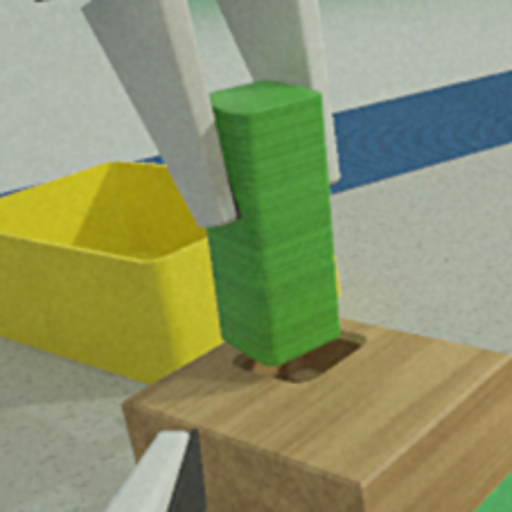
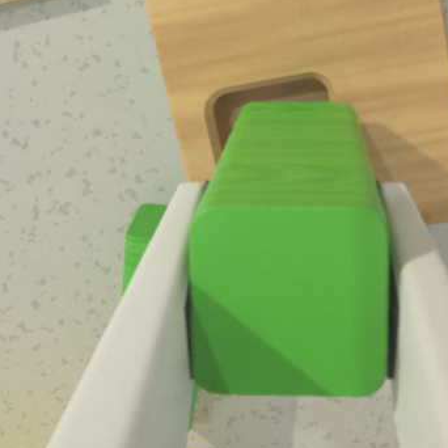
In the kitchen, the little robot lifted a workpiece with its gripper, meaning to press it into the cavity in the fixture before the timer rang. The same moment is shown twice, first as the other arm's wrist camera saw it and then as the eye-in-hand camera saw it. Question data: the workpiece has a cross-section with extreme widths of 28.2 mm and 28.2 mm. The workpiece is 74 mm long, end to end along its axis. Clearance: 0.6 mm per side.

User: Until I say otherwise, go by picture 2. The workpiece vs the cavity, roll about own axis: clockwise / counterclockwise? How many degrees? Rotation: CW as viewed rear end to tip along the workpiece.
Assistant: Clockwise, 11.0 degrees
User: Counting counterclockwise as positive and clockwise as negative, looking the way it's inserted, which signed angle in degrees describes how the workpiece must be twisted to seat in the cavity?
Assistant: 11.0°
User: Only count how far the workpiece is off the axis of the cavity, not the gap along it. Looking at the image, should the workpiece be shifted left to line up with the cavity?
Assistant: Yes
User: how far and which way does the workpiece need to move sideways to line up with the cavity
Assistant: 5 mm left
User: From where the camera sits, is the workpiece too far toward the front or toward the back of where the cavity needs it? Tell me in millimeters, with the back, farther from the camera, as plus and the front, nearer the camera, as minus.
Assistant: +1 mm
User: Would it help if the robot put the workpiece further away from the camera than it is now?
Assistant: No
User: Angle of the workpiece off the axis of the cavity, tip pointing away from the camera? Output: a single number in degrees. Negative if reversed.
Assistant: 5.0
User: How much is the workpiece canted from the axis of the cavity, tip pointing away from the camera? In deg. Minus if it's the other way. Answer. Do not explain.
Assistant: 5.0
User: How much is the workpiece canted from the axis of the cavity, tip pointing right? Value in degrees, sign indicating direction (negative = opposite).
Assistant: 1.1
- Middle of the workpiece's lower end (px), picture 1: [280, 335]
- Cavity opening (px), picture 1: [300, 350]
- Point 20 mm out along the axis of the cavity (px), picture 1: [290, 291]
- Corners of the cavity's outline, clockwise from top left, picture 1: [232, 362], [296, 323], [366, 339], [304, 382]
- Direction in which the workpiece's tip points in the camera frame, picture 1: [0.05, 0.92, 0.39]
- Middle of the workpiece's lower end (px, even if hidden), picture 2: [298, 158]
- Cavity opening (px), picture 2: [278, 143]
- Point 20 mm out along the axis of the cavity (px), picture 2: [275, 174]
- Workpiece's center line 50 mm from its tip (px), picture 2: [293, 238]
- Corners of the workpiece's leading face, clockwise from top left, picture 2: [241, 102], [355, 103], [354, 214], [242, 213]
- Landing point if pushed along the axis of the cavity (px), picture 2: [298, 148]
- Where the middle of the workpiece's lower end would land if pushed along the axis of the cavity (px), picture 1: [284, 355]
